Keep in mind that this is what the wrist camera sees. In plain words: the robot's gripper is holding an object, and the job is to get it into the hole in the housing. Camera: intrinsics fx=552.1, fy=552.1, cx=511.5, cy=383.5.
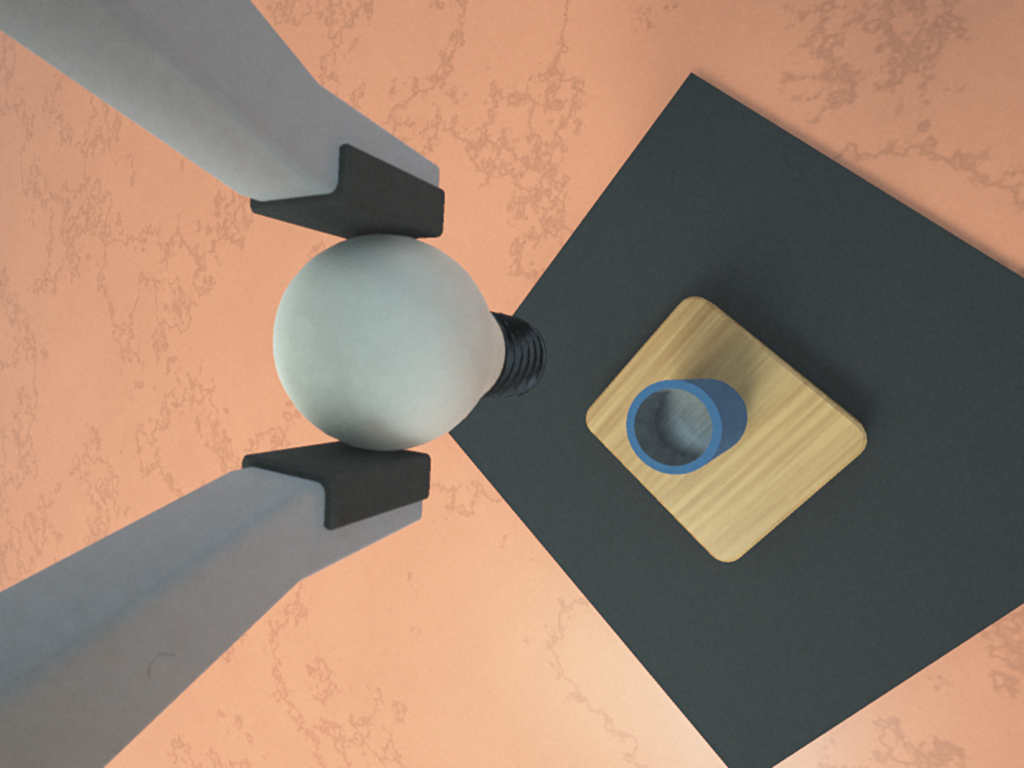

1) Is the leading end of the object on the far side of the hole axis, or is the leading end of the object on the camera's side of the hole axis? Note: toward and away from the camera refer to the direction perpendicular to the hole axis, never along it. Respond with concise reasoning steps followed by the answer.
Leading end at (512, 357), hole at (671, 427)
Gap along the axis ≈ 33.4 mm
Pushed straight in, it lands at (579, 360)
Its miss has a component of 86.0 px away from the camera
Scale that way ≈ 3.9 px/mm
Offset = 86.0 / 3.9 = 22.1 mm
So: far side

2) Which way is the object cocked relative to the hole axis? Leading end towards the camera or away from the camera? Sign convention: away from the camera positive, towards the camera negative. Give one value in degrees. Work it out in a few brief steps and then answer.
If it were straight, the object would be seen about 31° from end-on
It's seen about 30° from end-on
Its rear end leans 31 - 30 = 1° towards the camera, so its leading end points away from the camera
So: +1

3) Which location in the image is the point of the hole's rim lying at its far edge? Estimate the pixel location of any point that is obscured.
(634, 429)

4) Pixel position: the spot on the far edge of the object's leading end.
(480, 361)
